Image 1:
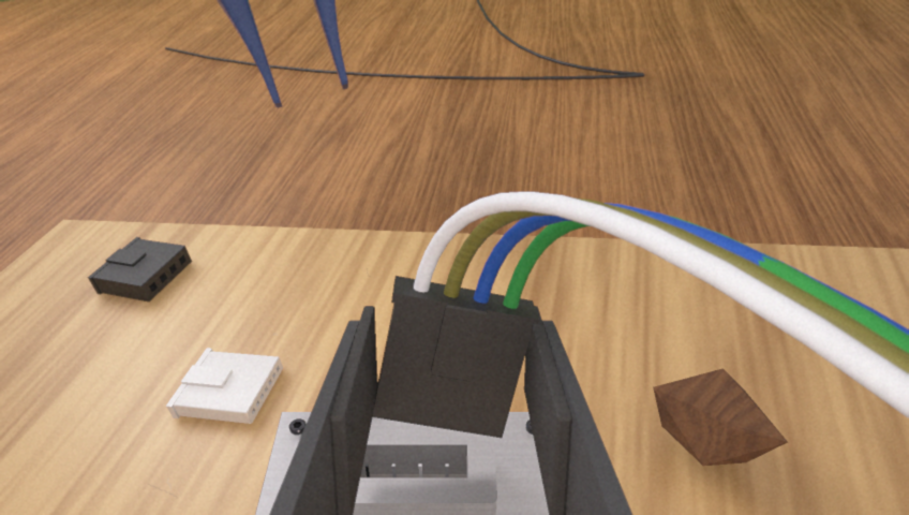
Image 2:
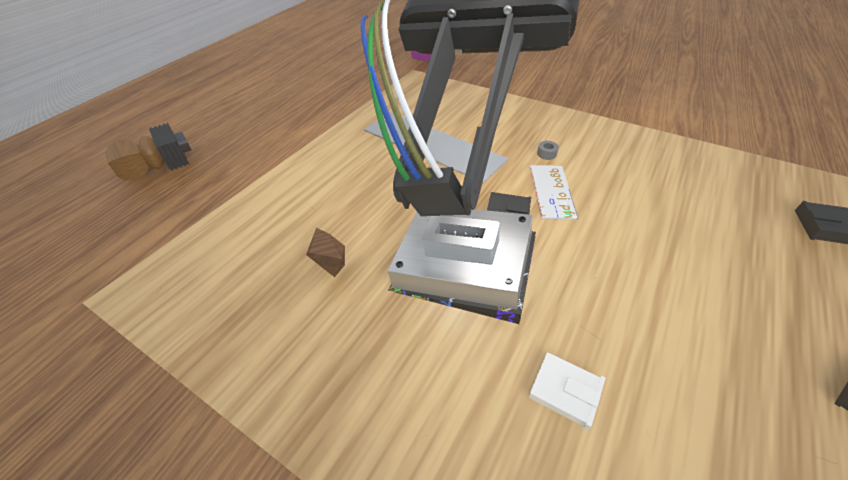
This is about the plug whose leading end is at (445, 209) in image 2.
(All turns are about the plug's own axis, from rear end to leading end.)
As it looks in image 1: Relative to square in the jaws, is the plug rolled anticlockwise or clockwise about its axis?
Anticlockwise
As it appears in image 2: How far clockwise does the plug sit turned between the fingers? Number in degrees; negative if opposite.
-2
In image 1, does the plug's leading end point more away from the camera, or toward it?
Away
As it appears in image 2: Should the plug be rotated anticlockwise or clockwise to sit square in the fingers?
Clockwise
